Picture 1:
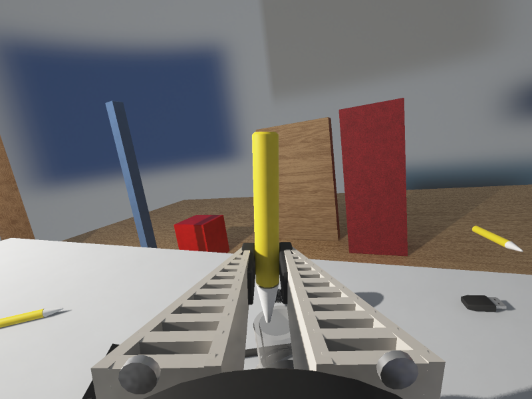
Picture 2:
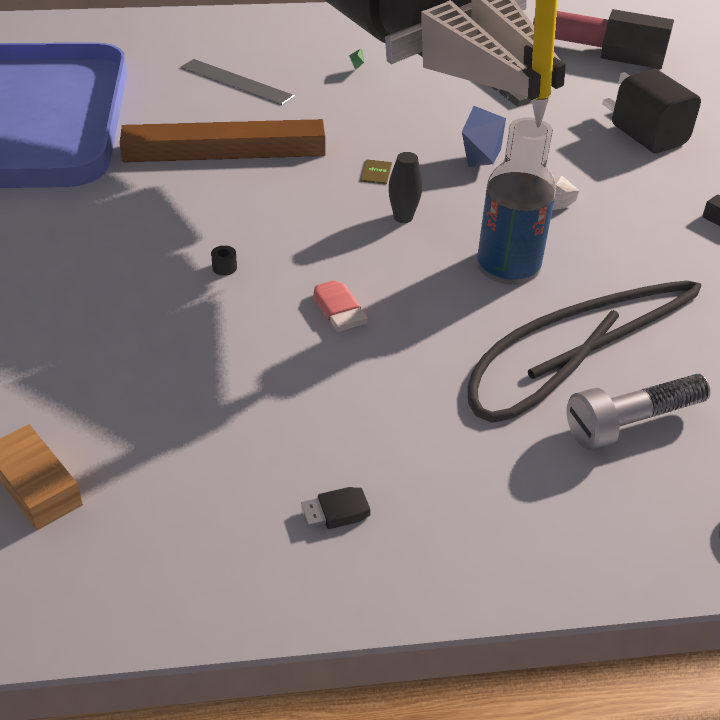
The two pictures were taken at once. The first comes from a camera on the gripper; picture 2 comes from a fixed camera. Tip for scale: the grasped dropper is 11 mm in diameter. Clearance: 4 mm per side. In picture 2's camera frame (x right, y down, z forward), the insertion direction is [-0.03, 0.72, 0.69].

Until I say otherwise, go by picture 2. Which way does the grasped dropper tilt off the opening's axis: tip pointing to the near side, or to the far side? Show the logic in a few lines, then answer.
Tip at (538, 126)
50 mm back along its center line: (543, 46)
If it were straight, that would be at (552, 43)
The difference has a component of 3.4 px to the near side
At about 0.85 px/mm, that's 3.4 / 0.85 = 4.0 mm
Its rear end leans asin(4.0 / 50) = 5° that way, so its tip points to the far side
=> far side
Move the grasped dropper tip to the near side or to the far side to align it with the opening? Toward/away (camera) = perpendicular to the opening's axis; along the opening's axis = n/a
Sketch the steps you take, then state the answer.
Picture 2: tip at (538, 126), opening at (531, 128)
Picture 1: tip at (268, 321), opening at (278, 321)
Let g be the gap along the axis, d the offset away from picture 2's camera, and s the offset to the right in picture 2
s ≈ 3.9 mm
In picture 2 it looks 1.8 mm out along the axis: 0.87 g + 0.5 d = 1.8
In picture 1 it looks 0.7 mm out along the axis: 0.79 g - 0.42 d + 0.44 s = 0.7
Solving: g = 0.3 mm, d = 3.0 mm
=> near side
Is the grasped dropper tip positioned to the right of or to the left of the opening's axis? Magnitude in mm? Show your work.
Tip at (538, 126), opening at (531, 128)
Gap along the axis ≈ 0.3 mm
Pushed straight in, it lands at (538, 126)
Its miss has a component of 6.8 px right
Scale that way ≈ 1.78 px/mm
Offset = 6.8 / 1.78 = 3.8 mm
=> right, 3.8 mm
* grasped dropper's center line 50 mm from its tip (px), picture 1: (266, 222)
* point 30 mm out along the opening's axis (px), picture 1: (270, 264)
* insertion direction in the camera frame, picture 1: [0.13, 0.97, 0.20]
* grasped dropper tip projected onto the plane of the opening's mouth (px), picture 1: (268, 321)
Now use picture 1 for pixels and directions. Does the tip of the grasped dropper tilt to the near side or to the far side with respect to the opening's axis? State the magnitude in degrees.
far side, 1°
